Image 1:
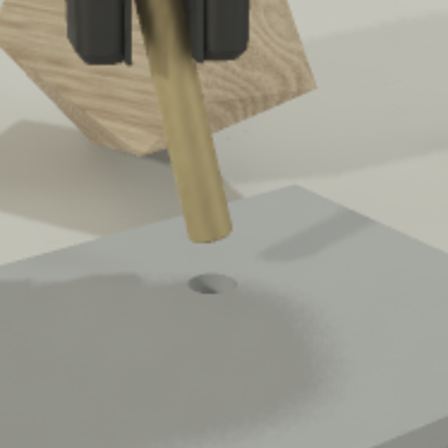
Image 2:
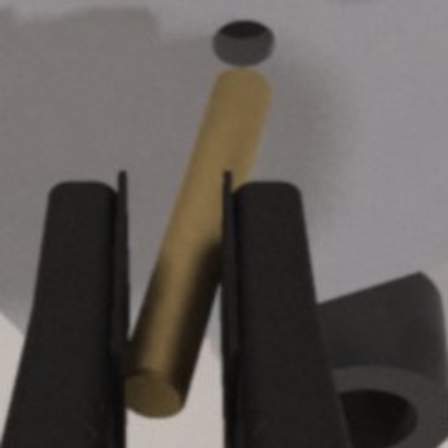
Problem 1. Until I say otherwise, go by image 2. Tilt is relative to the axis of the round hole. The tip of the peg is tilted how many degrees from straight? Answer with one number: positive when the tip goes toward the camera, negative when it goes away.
-8°

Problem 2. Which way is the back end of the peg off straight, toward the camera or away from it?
Toward the camera, by 8°.

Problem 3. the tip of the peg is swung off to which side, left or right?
right

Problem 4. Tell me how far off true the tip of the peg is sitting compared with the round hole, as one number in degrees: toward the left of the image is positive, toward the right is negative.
-12°

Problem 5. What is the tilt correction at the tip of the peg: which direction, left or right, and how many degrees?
Left, 12°
